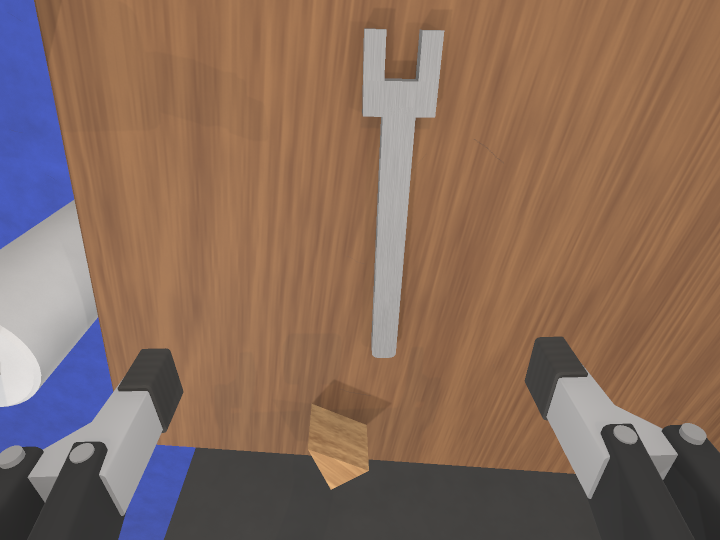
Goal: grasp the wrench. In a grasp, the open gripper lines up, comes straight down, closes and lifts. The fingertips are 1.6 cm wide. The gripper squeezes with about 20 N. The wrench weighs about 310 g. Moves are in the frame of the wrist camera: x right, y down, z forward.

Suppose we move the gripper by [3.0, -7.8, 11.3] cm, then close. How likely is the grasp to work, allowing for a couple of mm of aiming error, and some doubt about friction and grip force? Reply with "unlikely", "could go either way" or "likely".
could go either way

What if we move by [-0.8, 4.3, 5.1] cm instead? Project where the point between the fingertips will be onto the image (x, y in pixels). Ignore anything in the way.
[336, 440]

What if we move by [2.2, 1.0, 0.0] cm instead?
[426, 398]

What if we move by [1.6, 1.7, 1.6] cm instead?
[401, 404]

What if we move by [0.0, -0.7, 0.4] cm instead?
[354, 340]

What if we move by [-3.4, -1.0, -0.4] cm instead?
[238, 333]

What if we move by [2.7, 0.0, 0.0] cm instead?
[446, 365]
